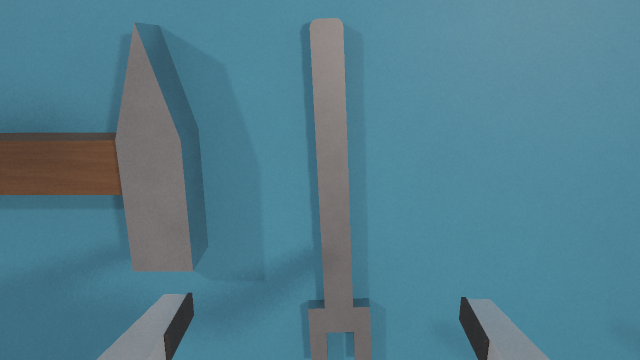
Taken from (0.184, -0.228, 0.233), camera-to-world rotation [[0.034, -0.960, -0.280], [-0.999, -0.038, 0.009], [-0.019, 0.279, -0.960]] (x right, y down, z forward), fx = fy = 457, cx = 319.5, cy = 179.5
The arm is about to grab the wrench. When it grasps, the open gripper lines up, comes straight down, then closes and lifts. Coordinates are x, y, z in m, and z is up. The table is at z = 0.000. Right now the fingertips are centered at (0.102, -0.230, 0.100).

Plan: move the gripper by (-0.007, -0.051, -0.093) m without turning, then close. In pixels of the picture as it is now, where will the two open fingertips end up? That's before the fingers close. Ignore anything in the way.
(339, 224) and (506, 226)

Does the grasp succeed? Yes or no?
No

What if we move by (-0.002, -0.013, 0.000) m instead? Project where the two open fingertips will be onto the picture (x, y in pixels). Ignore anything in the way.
(233, 309) and (498, 313)

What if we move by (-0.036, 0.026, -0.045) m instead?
(168, 319) and (364, 322)
